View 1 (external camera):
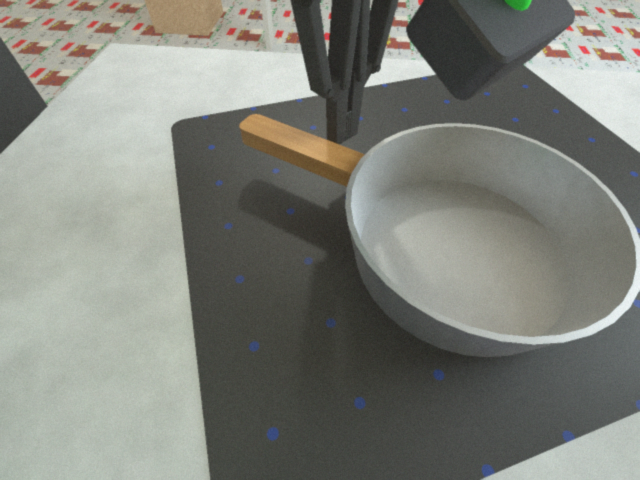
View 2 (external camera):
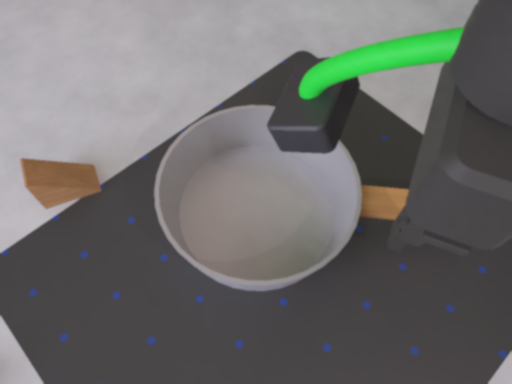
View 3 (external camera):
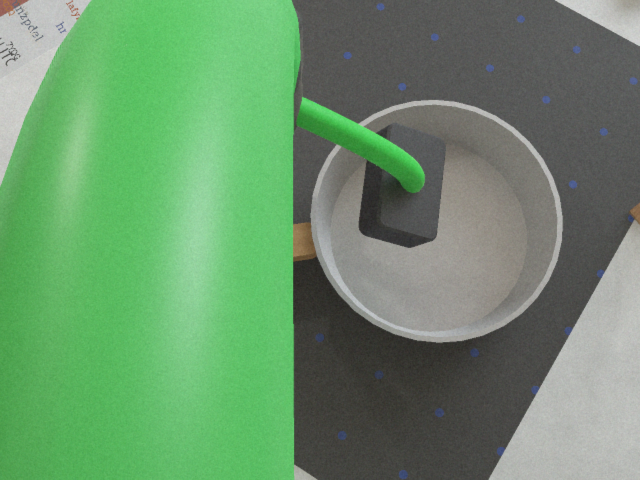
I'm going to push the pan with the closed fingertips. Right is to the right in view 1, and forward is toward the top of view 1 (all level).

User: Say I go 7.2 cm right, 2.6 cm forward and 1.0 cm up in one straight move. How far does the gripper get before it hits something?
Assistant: All the way
